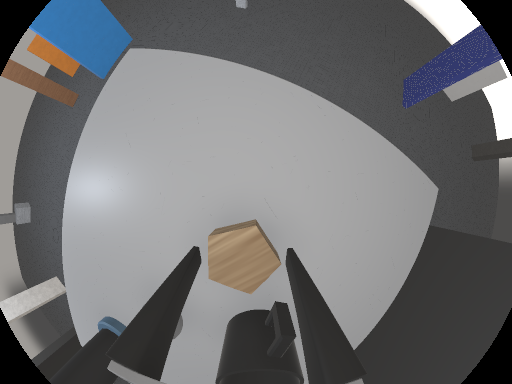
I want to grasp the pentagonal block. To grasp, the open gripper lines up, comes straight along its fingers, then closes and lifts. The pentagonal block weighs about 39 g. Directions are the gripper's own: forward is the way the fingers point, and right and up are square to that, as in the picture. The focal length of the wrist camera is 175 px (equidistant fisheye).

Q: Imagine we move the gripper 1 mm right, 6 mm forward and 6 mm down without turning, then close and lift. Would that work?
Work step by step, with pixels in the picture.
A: Open fingertips: [204, 255] and [285, 257]
Their height above the table: 16 mm
Way in: clear.
The fingers overlap it by 13 mm from their tips.
Width at the pads: 58 mm
Once gripped, the pads press on it head-on.
Weight: about 39 g
Center of mass: [241, 255]
The pads can hold that.
Answer: Yes

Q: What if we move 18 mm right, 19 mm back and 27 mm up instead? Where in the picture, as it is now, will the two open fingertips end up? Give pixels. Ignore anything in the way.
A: [213, 238] and [320, 237]

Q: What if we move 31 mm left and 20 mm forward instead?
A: [176, 239] and [248, 243]

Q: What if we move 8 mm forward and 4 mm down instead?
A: [203, 253] and [284, 254]

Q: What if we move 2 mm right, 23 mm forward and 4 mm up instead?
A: [209, 235] and [285, 236]
